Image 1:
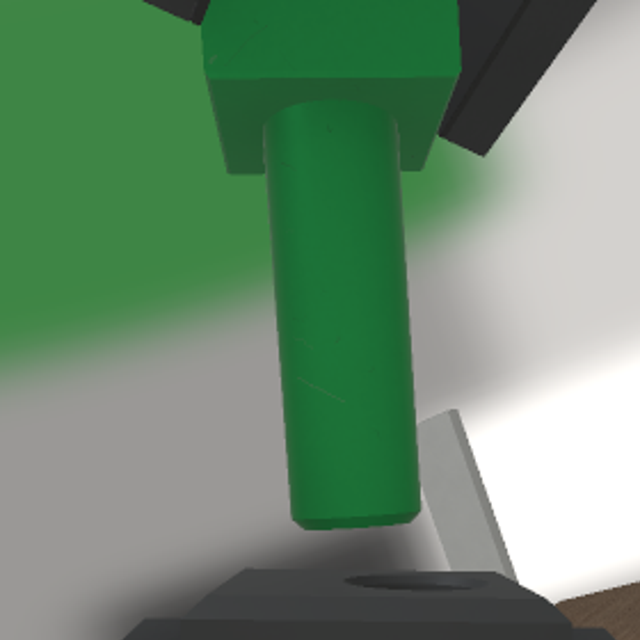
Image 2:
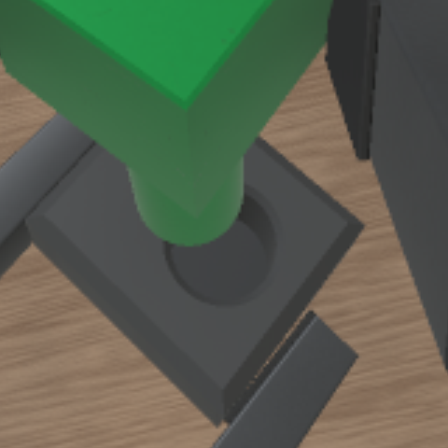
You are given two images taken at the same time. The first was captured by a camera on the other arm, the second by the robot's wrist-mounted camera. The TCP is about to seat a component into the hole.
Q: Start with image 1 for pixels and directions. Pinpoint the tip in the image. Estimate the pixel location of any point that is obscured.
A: [357, 525]
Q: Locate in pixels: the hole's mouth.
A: [417, 581]
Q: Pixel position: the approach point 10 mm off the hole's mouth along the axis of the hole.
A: [418, 508]
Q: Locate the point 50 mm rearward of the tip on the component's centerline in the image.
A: [331, 147]
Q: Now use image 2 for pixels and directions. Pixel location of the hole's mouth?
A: [223, 240]
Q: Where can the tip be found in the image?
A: [189, 192]
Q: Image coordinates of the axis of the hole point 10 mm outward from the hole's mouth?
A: [227, 225]
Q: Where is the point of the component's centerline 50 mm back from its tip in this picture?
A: [174, 58]
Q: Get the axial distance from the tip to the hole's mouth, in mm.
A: 7.6 mm
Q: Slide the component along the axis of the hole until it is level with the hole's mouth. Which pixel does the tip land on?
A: [187, 205]
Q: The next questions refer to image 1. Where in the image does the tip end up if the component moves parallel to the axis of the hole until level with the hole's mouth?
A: [356, 580]
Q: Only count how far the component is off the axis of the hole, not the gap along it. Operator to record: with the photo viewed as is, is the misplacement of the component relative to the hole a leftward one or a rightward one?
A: Leftward
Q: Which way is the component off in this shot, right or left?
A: It's off to the left.
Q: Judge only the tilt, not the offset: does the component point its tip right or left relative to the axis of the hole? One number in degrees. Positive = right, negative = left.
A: 4.8
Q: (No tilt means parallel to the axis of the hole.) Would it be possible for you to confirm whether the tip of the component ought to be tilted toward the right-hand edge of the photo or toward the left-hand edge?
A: It ought to be tilted toward the left-hand edge.
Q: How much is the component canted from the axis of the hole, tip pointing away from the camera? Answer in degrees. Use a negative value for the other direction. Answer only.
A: 0.6
